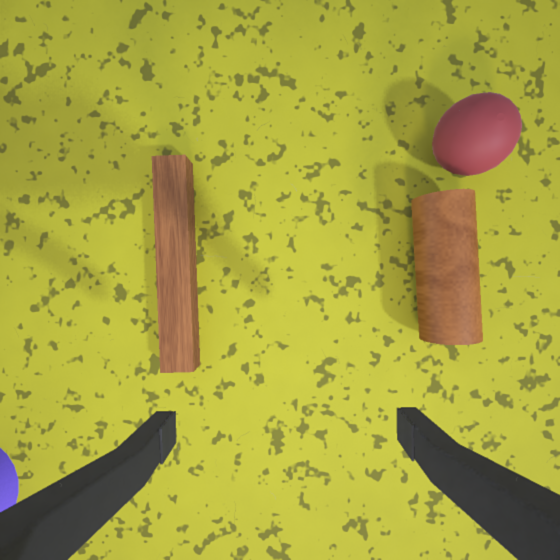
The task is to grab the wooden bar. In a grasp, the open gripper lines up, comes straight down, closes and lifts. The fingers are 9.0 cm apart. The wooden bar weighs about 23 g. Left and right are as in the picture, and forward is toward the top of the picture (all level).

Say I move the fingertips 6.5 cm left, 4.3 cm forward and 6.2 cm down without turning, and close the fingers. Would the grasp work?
Yes.

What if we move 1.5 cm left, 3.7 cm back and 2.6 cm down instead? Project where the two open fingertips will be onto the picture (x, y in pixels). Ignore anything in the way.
(165, 473) and (345, 470)

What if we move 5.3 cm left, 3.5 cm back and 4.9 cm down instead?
(114, 443) and (270, 441)
